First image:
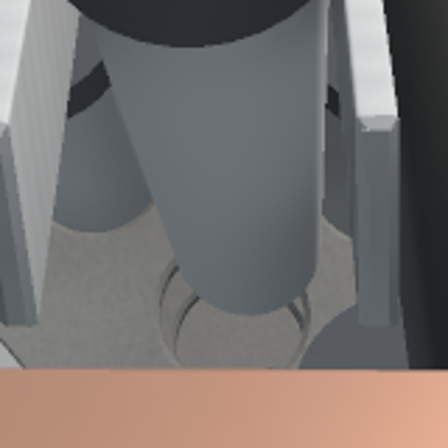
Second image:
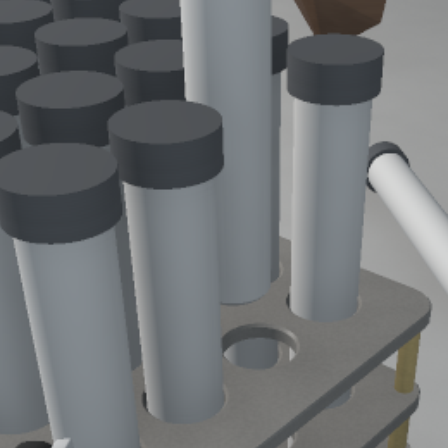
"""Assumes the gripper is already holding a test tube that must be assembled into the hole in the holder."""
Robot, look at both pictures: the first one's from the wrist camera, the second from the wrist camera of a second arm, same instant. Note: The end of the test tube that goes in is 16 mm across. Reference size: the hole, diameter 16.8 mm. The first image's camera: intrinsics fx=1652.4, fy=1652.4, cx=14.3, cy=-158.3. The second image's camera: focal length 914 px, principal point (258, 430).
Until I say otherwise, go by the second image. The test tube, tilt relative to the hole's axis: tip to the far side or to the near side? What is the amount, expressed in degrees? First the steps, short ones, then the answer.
Tip at (233, 287)
50 mm back along its center line: (227, 47)
If it were straight, that would be at (227, 47)
The difference has a component of 0.0 px to the near side
At about 1.77 px/mm, that's 0.0 / 1.77 = 0.0 mm
Its top leans asin(0.0 / 50) = 0° that way
Answer: 0°
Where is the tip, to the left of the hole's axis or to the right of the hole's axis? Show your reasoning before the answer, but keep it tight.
Tip at (233, 287), hole at (259, 345)
Gap along the axis ≈ 13.9 mm
Pushed straight in, it lands at (235, 341)
Its miss has a component of 24.1 px left
Scale that way ≈ 4.45 px/mm
Offset = 24.1 / 4.45 = 5.4 mm
Answer: left
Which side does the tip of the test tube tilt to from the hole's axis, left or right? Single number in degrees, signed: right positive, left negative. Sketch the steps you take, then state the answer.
Tip at (233, 287)
50 mm back along its center line: (227, 47)
If it were straight, that would be at (227, 47)
The difference has a component of 0.0 px left
At about 5.54 px/mm, that's 0.0 / 5.54 = 0.0 mm
Its top leans asin(0.0 / 50) = 0° that way
Answer: 0
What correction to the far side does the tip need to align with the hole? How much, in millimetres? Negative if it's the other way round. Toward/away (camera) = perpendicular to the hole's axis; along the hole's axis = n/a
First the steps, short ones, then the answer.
Tip at (233, 287), hole at (259, 345)
Gap along the axis ≈ 13.9 mm
Pushed straight in, it lands at (235, 341)
Its miss has a component of 4.8 px to the far side
Scale that way ≈ 2.53 px/mm
Offset = 4.8 / 2.53 = 1.9 mm
Answer: -1.9
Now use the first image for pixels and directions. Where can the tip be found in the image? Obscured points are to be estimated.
(247, 242)
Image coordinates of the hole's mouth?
(230, 312)
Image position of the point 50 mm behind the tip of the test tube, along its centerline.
(226, 116)
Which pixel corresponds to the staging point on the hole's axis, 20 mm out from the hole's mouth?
(222, 279)
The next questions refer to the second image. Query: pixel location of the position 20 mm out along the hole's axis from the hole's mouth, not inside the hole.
(258, 266)
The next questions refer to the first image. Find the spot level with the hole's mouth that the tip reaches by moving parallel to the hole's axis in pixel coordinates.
(251, 267)
